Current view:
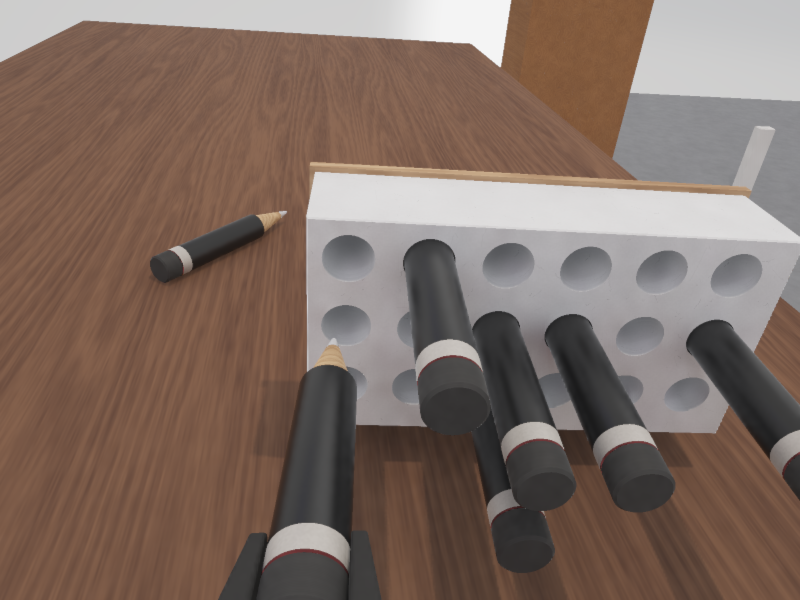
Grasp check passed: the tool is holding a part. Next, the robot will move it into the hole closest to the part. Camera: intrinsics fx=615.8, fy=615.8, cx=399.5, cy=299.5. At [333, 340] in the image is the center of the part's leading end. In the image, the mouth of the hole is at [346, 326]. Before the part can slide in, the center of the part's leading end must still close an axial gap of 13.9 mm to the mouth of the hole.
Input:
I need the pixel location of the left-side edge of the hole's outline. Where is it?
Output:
[321, 324]
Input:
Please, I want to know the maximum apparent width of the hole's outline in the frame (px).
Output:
50
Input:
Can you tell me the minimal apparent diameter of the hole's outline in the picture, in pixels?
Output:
41
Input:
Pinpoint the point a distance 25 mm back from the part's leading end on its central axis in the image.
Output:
[329, 374]
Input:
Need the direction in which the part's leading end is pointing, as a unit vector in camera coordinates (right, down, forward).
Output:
[-0.04, -0.40, 0.92]
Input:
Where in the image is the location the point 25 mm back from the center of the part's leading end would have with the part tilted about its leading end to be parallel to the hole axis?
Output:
[330, 383]
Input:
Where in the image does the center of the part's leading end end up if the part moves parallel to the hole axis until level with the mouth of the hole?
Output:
[335, 319]
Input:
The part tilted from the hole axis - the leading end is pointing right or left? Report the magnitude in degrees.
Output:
1° right
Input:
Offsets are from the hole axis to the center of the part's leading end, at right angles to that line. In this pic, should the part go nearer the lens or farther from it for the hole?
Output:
Farther
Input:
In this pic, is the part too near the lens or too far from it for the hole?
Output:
Too near
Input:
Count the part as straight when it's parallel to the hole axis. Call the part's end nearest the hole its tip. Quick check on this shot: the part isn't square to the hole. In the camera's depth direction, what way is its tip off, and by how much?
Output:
Away from the camera, 9°
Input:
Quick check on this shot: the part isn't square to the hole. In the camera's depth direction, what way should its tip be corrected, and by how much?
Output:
Toward the camera, 9°
